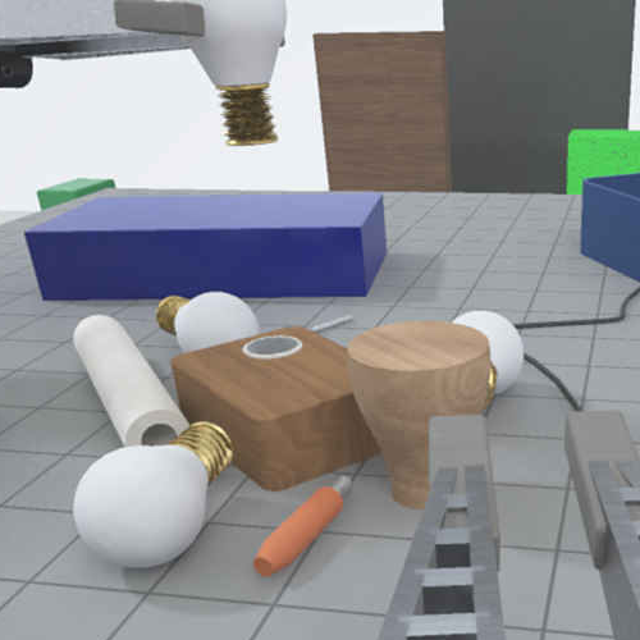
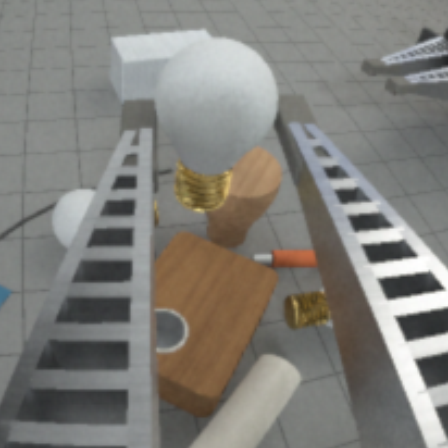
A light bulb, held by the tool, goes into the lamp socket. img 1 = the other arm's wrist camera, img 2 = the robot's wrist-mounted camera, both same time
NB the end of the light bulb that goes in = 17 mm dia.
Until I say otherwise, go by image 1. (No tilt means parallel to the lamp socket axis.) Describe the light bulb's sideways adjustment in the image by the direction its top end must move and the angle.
Right, 2°
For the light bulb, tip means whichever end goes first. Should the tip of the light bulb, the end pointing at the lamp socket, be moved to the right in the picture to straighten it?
No
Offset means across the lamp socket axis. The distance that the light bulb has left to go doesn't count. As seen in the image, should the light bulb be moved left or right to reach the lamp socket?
Left
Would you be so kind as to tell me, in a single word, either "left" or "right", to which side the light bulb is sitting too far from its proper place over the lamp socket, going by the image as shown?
right
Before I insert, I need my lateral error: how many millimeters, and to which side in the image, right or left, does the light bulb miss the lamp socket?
3.2 mm, right
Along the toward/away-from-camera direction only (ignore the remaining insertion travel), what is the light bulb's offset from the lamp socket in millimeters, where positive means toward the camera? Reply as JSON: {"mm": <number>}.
{"mm": 11.4}
